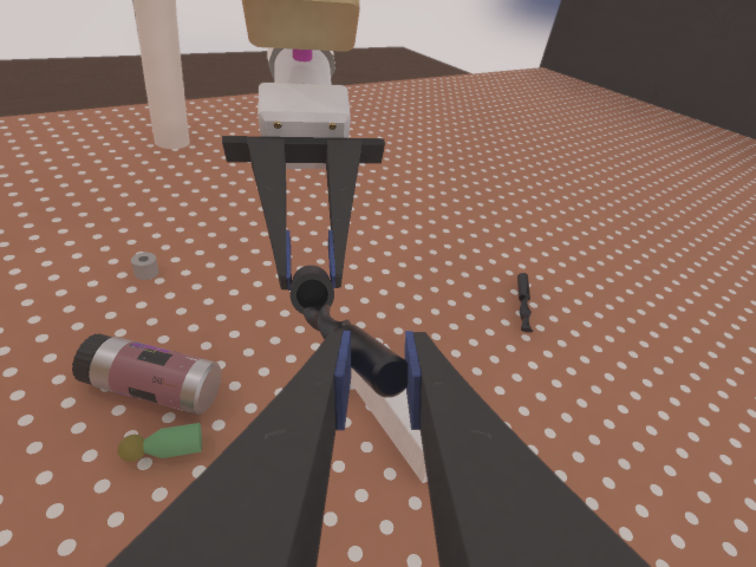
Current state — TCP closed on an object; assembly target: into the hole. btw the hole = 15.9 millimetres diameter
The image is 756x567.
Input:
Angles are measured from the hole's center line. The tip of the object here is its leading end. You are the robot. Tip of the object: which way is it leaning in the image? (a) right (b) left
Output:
b
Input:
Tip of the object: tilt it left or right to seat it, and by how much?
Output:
Right by 12°
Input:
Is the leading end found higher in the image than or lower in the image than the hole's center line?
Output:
Lower
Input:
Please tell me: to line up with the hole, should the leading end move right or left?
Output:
Left
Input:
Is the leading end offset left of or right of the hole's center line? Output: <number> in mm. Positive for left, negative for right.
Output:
-1
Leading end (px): (315, 312)
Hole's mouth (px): (312, 294)
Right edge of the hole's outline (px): (328, 294)
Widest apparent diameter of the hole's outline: 32 px
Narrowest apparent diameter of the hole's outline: 31 px
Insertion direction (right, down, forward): [-0.16, -0.16, 0.97]
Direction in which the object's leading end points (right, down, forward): [-0.36, -0.14, 0.92]
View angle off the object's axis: 18°
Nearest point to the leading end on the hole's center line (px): (313, 303)
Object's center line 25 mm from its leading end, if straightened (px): (317, 325)
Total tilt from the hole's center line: 12°
